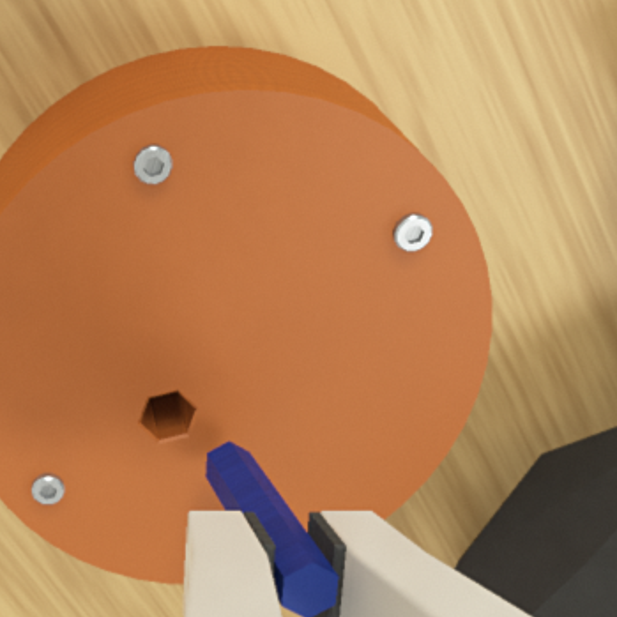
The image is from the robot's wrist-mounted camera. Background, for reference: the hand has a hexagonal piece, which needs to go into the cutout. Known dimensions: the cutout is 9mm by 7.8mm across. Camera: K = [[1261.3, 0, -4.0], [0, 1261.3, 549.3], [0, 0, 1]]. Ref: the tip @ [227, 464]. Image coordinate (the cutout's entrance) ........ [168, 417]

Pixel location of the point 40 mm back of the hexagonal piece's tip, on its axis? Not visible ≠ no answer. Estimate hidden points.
[297, 571]

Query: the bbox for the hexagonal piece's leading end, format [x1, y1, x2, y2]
[205, 442, 249, 486]

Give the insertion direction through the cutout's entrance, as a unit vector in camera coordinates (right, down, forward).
[0.00, -0.56, 0.83]

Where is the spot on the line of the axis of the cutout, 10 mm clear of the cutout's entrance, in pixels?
[175, 448]

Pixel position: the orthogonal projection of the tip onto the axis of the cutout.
[173, 438]

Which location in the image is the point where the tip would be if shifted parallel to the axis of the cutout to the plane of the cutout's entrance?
[221, 442]

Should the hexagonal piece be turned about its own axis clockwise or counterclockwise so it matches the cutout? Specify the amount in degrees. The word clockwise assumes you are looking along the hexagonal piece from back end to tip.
Clockwise, 14.3°

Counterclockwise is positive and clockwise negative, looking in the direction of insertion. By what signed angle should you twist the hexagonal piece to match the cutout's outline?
-14.3°

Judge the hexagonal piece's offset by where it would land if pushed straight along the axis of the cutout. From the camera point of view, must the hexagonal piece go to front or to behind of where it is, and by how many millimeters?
To front, 7.1 mm

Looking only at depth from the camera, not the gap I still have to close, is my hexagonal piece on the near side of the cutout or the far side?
It's on the far side.

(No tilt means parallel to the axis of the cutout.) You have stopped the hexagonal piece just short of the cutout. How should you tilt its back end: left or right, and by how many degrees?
Left, 6.1°

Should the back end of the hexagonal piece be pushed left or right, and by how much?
Left, 6.1°

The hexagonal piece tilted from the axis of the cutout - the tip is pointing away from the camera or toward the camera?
Away

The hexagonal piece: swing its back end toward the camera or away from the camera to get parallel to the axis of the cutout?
Away
